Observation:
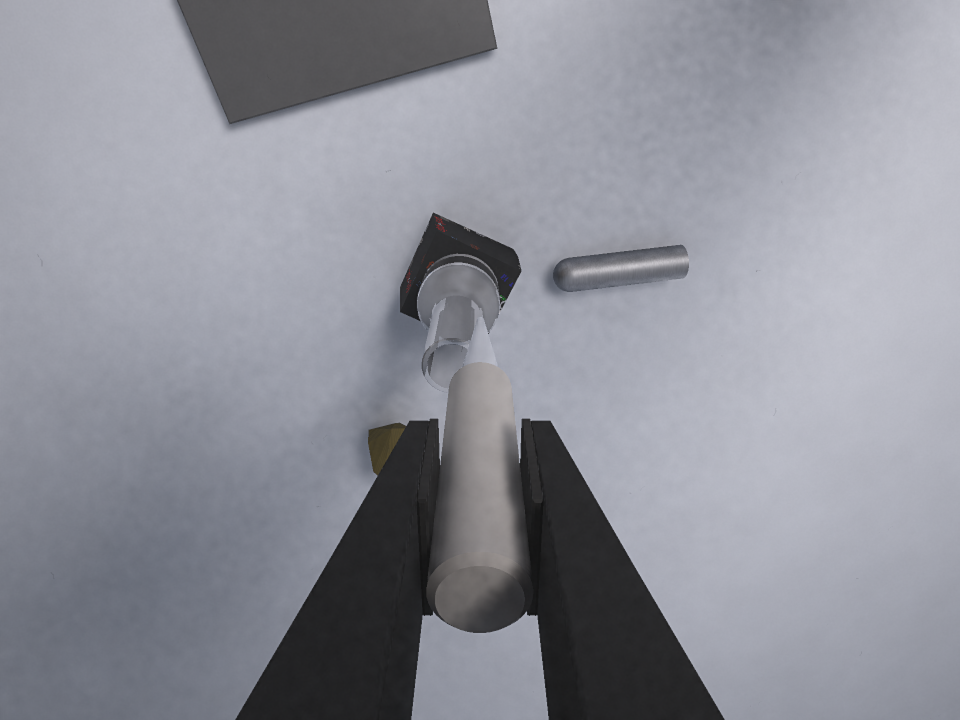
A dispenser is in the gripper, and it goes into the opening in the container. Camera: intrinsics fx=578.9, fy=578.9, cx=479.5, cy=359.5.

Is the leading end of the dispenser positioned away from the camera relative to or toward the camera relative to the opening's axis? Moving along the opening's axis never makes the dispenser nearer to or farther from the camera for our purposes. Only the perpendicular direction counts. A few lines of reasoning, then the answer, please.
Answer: Tip at (480, 320), opening at (451, 366)
Gap along the axis ≈ 9.9 mm
Pushed straight in, it lands at (480, 307)
Its miss has a component of 60.9 px toward the camera
Scale that way ≈ 3.47 px/mm
Offset = 60.9 / 3.47 = 17.6 mm
Answer: toward

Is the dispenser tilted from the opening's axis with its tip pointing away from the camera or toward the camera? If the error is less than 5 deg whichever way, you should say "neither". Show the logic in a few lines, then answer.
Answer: If it were straight, the dispenser would be seen about 20° from end-on
It's seen about 20° from end-on
Its rear end leans 20 - 20 = 0°
Answer: neither
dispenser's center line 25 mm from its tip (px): (480, 361)
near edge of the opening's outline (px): (453, 343)
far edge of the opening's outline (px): (450, 388)
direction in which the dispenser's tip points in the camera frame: [0.00, -0.41, 0.91]
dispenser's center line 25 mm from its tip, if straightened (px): (480, 361)
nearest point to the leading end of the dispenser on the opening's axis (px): (450, 382)
